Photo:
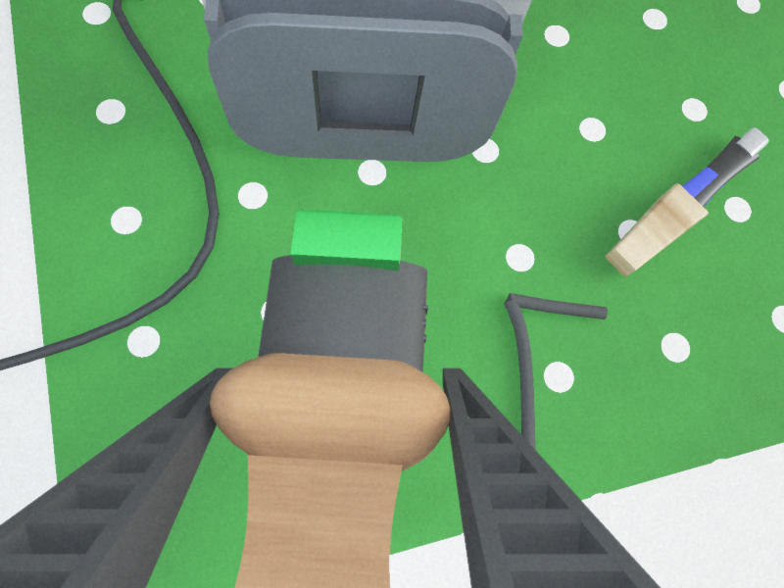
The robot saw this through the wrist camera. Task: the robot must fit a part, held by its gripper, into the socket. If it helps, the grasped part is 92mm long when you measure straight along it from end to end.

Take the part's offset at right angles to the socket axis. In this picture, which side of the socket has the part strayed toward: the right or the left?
It has strayed toward the left.
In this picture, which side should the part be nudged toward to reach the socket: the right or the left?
It should be nudged toward the right.
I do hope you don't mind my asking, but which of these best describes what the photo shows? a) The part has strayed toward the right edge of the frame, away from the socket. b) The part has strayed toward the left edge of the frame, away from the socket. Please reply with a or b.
b
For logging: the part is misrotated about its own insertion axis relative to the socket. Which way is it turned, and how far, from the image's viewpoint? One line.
counterclockwise 4 degrees
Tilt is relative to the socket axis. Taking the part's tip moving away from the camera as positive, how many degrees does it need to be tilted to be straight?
-4°
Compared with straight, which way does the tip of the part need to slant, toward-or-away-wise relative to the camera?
Toward the camera
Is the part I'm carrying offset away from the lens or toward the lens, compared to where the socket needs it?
It's offset away from the lens.
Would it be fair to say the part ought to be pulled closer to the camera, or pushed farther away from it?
pulled
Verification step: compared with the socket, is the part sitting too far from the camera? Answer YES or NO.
YES
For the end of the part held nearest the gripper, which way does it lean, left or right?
left
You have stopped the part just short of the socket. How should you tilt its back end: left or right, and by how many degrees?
Right, 4°
